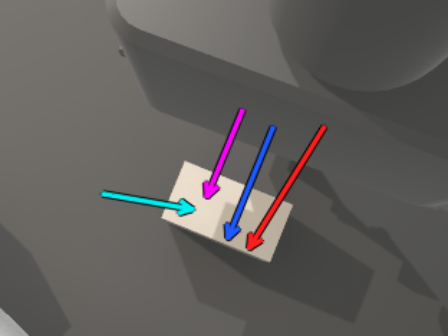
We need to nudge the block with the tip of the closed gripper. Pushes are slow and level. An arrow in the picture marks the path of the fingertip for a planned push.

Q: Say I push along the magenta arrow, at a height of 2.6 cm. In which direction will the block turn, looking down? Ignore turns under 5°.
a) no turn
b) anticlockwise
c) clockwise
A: b
